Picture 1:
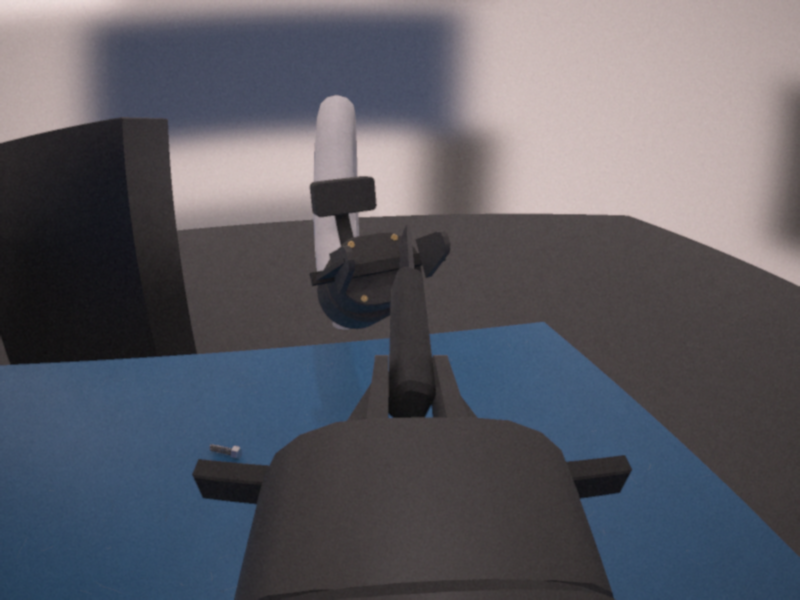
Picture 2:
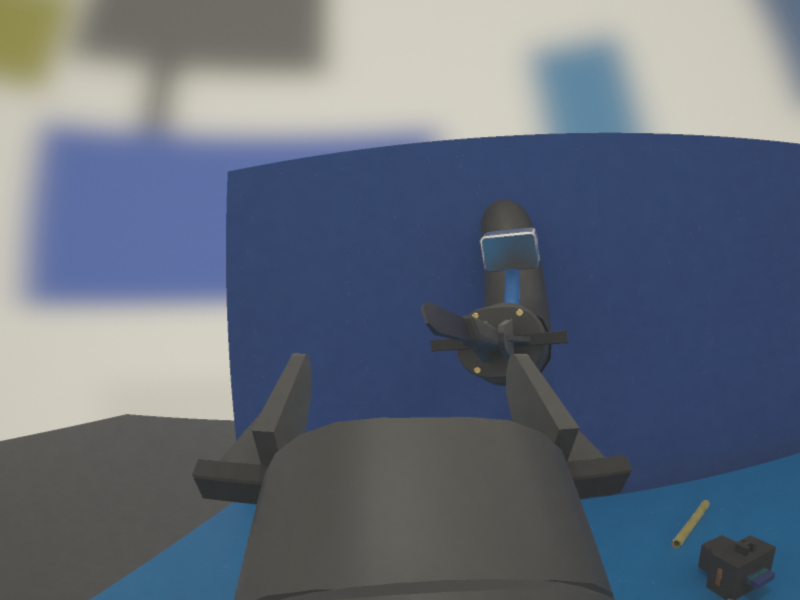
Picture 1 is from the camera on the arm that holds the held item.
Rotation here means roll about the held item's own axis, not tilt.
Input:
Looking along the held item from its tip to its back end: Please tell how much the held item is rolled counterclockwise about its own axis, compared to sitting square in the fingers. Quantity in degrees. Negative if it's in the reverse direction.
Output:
17.6
